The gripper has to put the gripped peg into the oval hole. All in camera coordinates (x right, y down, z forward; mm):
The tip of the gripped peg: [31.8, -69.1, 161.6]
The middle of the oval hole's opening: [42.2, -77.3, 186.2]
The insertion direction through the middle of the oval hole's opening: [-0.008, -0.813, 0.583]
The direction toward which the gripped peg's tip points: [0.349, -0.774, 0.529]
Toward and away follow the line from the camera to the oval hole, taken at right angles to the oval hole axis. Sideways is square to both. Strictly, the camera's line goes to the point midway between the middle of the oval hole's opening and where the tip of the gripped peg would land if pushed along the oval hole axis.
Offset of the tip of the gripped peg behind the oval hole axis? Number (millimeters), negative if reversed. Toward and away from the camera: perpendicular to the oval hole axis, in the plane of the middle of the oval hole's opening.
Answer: -18
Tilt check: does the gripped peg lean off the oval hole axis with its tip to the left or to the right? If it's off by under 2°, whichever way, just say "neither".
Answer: right
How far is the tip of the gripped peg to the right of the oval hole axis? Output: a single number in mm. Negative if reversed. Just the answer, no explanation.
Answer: -4
